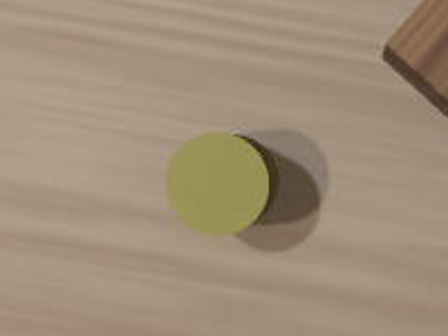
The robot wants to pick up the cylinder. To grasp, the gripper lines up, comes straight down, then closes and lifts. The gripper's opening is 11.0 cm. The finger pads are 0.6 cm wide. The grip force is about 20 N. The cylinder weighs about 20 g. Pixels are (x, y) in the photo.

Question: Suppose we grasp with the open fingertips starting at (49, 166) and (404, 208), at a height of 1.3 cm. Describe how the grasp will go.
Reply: It's held firmly, and lifts cleanly.
